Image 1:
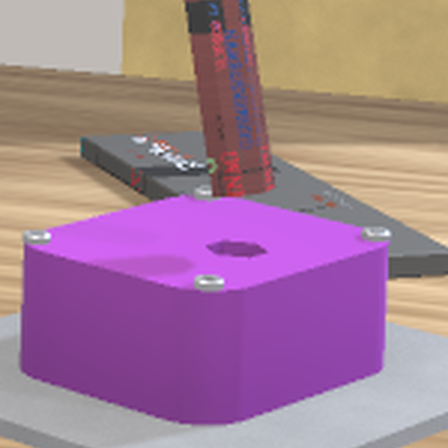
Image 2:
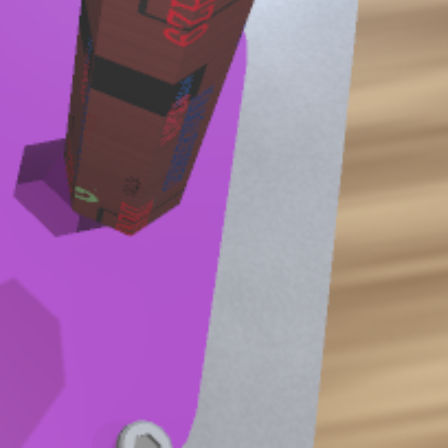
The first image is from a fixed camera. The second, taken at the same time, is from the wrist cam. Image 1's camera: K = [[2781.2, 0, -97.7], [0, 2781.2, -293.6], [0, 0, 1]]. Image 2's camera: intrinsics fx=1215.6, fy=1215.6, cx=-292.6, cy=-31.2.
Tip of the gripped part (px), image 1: (244,192)
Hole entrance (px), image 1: (236,249)
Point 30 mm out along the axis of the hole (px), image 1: (241,115)
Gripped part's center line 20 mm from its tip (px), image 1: (231,101)
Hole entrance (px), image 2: (66,185)
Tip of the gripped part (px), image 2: (120,179)
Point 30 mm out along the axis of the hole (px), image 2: (137,101)
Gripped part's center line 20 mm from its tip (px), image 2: (135,113)
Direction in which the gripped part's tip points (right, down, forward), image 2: [0.21, 0.49, 0.84]
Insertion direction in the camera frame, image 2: [0.00, 0.46, 0.89]
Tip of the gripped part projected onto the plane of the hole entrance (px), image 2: (88,212)
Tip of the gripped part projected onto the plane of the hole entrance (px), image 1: (241,254)

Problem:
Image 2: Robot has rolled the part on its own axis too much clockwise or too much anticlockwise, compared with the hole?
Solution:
anticlockwise

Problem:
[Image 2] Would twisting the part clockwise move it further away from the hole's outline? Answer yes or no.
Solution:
No

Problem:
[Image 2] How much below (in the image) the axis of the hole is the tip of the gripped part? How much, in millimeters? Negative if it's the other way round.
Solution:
3.6

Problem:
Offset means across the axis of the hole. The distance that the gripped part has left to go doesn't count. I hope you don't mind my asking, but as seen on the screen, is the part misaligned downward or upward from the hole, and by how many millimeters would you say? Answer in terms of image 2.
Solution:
Downward, 3.6 mm

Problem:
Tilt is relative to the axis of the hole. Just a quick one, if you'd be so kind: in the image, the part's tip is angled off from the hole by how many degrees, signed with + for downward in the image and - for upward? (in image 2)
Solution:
+2.6°

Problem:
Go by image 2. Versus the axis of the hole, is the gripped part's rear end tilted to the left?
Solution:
Yes

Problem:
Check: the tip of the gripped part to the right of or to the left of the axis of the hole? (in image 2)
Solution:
Right

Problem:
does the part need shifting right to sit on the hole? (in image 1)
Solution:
no

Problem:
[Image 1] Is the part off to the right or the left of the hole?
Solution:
It's off to the right.
